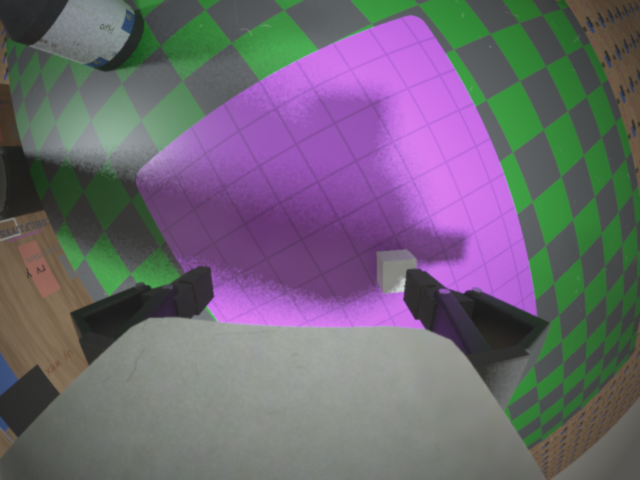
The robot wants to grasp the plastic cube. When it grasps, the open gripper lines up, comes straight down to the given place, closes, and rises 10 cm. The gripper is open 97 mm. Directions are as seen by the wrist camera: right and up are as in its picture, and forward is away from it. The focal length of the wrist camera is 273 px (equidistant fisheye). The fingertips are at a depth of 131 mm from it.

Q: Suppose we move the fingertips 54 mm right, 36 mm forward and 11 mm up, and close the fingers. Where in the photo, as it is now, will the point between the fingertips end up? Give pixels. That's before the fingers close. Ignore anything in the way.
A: [395, 257]

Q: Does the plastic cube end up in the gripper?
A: Yes

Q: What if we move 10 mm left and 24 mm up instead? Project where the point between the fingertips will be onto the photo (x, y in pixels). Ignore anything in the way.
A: [285, 236]

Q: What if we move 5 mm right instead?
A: [317, 285]

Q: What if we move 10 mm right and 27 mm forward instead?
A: [326, 277]

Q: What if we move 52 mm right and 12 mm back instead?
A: [419, 288]

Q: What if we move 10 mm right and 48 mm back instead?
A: [330, 311]

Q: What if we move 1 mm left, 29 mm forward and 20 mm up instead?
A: [306, 243]

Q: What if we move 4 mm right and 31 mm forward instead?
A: [315, 277]

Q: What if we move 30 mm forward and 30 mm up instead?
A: [309, 226]
